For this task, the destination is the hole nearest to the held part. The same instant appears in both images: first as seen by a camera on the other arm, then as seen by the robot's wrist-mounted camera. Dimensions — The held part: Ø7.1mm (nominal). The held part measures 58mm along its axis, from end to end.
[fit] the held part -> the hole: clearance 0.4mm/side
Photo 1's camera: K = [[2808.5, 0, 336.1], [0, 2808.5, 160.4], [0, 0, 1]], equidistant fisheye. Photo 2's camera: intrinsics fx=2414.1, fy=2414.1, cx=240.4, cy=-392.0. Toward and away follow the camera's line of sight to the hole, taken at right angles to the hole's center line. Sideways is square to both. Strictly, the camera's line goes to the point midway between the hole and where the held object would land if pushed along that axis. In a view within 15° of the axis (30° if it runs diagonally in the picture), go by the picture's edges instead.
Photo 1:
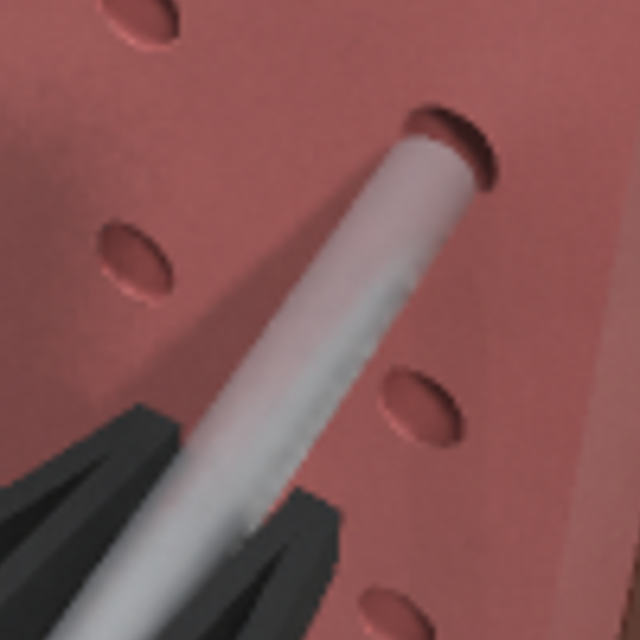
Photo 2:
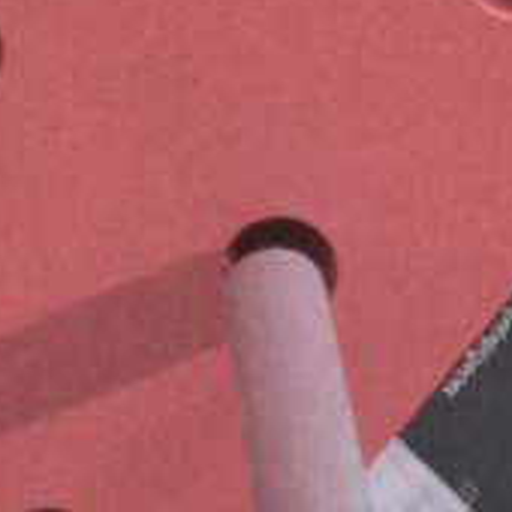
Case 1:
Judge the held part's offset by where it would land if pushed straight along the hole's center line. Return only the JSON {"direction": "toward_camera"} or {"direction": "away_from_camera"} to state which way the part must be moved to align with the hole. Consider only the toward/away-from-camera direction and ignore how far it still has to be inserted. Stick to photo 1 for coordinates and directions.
{"direction": "toward_camera"}
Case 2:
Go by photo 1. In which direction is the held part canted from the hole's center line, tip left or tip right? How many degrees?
6° left
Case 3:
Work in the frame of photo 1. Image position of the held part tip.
(435, 170)
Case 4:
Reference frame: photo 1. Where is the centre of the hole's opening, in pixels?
(449, 153)
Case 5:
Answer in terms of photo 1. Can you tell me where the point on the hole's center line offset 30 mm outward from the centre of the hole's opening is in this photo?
(215, 403)
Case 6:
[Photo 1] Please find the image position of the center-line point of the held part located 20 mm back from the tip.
(315, 347)
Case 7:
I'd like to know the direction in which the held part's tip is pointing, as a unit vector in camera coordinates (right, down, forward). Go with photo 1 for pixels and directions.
[0.43, -0.60, 0.67]
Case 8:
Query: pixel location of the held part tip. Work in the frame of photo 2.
(272, 287)
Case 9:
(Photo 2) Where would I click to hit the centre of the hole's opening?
(279, 270)
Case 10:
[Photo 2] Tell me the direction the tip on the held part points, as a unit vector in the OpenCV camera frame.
[-0.09, -0.31, 0.95]
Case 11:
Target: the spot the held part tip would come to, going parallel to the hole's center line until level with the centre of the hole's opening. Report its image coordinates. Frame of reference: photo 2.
(272, 275)
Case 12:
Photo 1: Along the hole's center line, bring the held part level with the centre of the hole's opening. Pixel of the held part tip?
(446, 158)
